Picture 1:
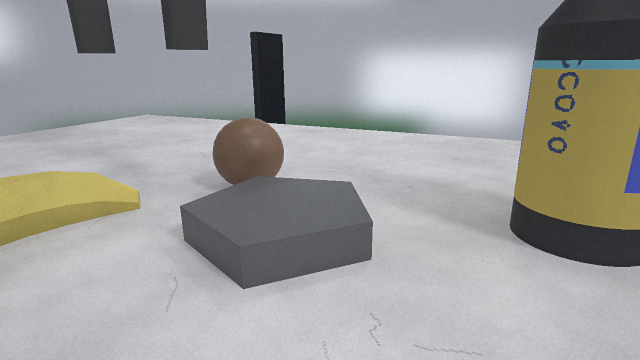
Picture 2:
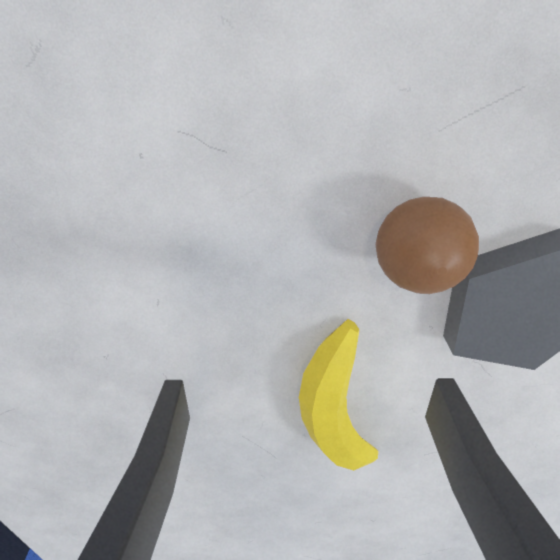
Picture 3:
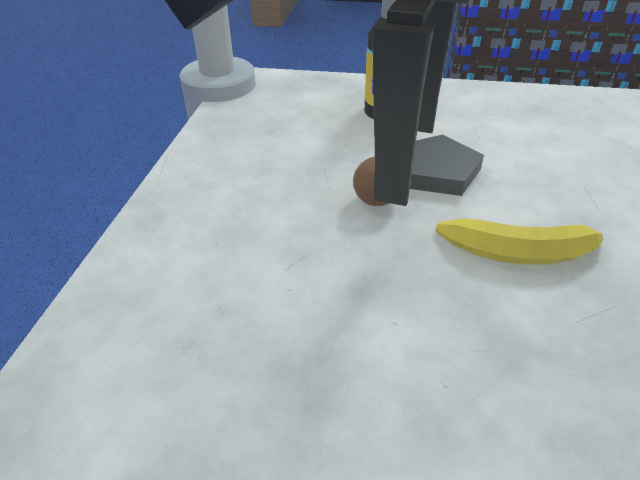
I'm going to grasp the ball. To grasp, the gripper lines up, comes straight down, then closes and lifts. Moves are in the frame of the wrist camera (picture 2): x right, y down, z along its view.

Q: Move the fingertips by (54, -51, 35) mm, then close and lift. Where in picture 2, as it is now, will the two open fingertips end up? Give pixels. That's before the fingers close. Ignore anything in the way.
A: (326, 261) and (522, 260)

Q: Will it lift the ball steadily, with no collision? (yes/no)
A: yes
